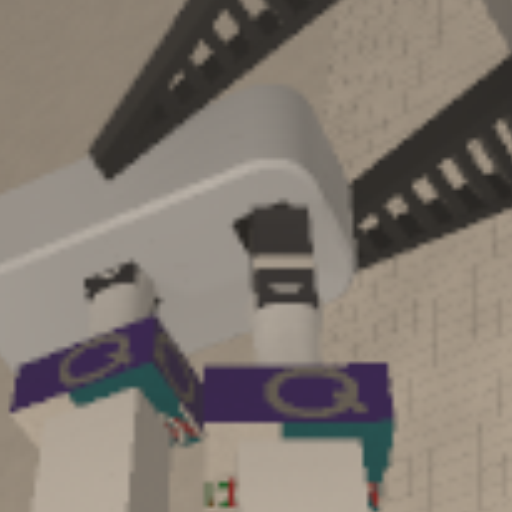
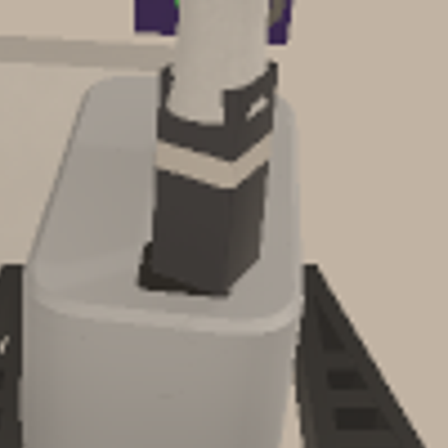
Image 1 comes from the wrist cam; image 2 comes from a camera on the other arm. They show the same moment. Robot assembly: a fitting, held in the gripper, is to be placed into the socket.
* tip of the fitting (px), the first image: x=278, y=227
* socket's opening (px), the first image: x=271, y=234
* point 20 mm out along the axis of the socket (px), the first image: x=273, y=326
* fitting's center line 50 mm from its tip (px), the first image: x=299, y=496
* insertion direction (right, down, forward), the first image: [0.01, -0.73, 0.68]
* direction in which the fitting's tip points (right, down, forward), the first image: [-0.02, -0.74, 0.67]
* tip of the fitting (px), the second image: x=205, y=265
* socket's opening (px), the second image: x=185, y=269
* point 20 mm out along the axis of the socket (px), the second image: x=204, y=81
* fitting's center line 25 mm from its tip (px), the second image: x=223, y=19
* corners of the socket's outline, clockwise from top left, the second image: x=144, y=241, x=232, y=250, x=230, y=299, x=135, y=288
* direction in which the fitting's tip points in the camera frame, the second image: [-0.01, 0.86, 0.52]
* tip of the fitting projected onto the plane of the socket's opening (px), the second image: x=203, y=281
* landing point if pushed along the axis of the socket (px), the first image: x=278, y=219

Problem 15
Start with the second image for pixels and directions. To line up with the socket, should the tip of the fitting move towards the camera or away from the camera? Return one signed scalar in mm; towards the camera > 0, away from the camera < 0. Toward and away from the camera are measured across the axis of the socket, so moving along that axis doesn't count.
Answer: -1.9

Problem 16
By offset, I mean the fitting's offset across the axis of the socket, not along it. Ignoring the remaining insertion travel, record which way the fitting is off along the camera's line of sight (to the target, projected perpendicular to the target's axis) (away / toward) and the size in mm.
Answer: Toward, 1.9 mm

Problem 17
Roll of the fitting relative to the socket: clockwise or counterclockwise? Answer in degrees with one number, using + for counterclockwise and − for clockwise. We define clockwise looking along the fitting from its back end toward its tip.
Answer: -26

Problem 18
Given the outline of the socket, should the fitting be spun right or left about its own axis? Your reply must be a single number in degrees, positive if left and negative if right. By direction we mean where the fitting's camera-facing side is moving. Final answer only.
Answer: -26

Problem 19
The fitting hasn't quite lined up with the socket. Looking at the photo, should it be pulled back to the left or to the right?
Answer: It should be pulled back to the left.

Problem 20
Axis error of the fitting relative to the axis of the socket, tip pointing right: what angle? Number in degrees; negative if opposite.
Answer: 2

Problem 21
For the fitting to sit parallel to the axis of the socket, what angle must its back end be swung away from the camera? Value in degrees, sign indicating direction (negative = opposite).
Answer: 1

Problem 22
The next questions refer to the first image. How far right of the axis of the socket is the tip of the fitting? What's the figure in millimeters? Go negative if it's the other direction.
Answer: 1.0
